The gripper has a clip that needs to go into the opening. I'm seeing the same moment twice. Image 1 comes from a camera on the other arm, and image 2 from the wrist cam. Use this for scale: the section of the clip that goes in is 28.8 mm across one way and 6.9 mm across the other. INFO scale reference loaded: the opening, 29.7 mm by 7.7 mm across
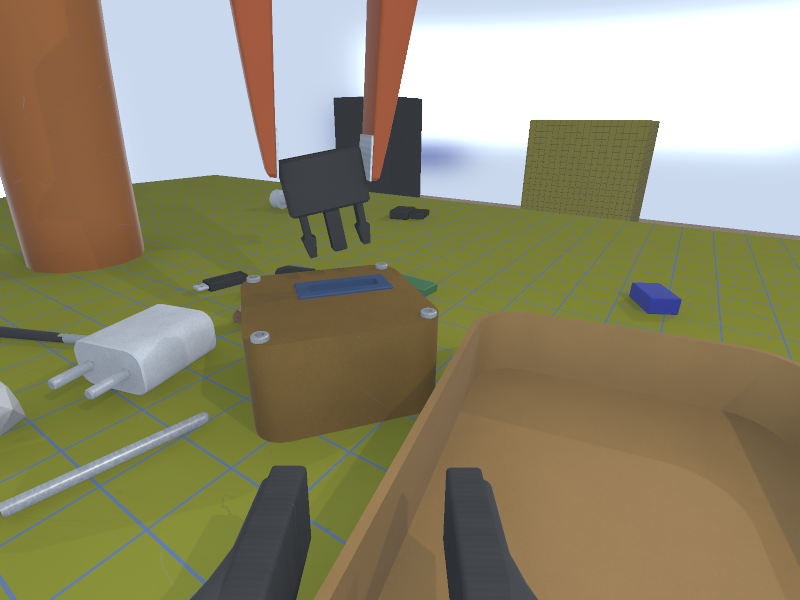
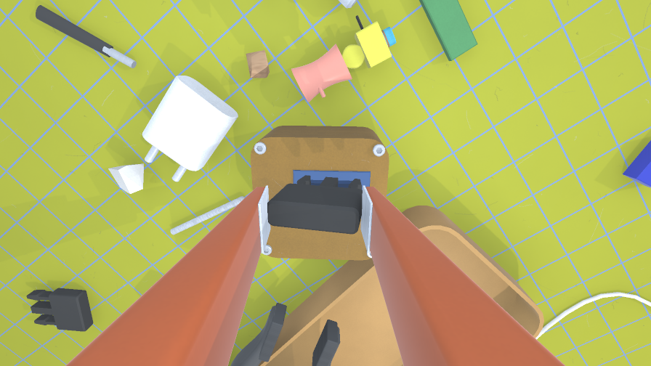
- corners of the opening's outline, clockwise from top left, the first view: x=306, y=285, x=374, y=277, x=379, y=283, x=309, y=291
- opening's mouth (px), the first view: x=343, y=284
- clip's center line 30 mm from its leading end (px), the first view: x=323, y=176
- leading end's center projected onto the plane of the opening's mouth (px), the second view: x=332, y=175
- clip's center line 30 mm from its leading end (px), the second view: x=316, y=208
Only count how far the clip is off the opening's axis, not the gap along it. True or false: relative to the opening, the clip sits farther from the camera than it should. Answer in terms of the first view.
True
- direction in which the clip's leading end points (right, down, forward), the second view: [0.21, -0.30, 0.93]
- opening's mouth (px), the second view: x=331, y=187
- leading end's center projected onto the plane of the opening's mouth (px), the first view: x=341, y=279
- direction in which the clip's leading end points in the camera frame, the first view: [0.16, 0.90, 0.40]
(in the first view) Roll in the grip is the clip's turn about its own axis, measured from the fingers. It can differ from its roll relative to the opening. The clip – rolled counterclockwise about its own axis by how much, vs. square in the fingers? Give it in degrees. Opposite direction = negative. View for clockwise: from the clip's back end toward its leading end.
0
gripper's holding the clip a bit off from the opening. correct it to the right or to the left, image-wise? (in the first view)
to the right
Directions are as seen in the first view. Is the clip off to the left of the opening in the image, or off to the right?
It's off to the left.
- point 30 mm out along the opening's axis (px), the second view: x=330, y=211
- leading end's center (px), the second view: x=332, y=184
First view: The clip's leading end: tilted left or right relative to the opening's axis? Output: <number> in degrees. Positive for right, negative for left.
10
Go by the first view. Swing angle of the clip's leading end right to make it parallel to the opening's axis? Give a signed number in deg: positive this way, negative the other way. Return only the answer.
-10
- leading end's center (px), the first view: x=339, y=248
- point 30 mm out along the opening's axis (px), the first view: x=340, y=213
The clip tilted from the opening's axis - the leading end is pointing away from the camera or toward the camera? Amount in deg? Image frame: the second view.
away, 1 degree
